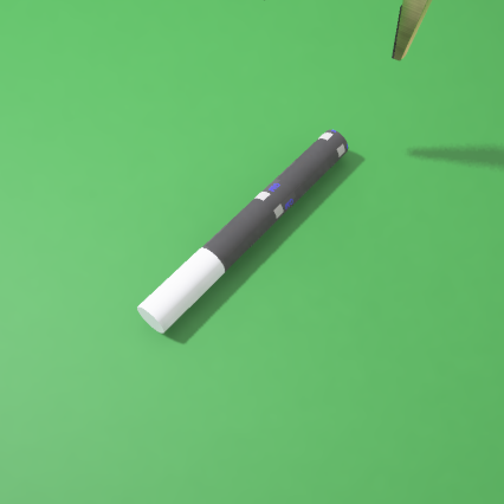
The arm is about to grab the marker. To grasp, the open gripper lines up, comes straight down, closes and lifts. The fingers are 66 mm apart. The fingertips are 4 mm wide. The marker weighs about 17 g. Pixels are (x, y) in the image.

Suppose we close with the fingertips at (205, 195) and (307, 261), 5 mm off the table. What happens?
It's held firmly, and lifts cleanly.
